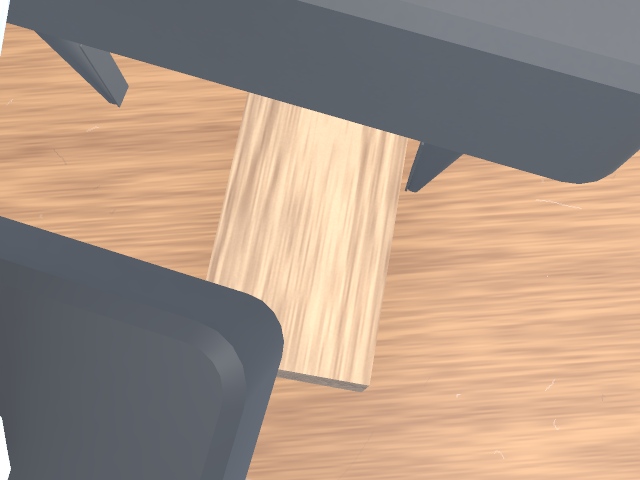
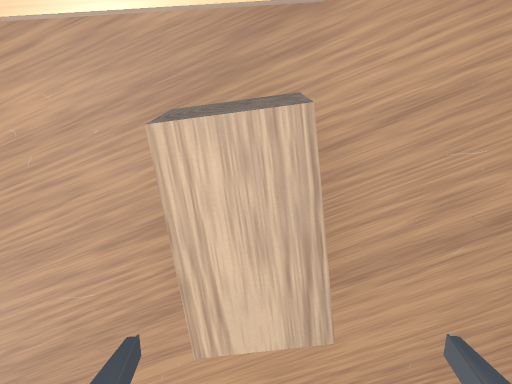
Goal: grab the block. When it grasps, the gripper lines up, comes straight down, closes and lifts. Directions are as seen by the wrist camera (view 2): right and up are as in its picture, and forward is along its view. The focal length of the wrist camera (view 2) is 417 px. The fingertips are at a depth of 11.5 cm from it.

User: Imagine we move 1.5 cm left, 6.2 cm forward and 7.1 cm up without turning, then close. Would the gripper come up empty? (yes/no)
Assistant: no

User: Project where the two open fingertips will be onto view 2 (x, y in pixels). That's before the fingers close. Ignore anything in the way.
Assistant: (144, 124) and (342, 124)
